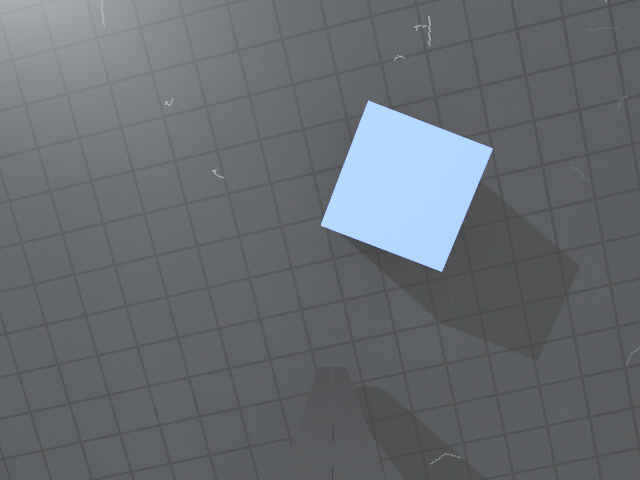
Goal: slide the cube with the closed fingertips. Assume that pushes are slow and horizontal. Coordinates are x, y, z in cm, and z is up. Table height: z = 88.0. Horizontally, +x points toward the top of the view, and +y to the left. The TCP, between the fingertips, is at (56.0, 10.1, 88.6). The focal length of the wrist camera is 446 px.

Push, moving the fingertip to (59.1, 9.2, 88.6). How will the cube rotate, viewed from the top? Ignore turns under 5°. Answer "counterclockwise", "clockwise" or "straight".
straight

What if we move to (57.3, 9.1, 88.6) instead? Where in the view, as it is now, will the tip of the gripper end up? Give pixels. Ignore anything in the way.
(385, 316)
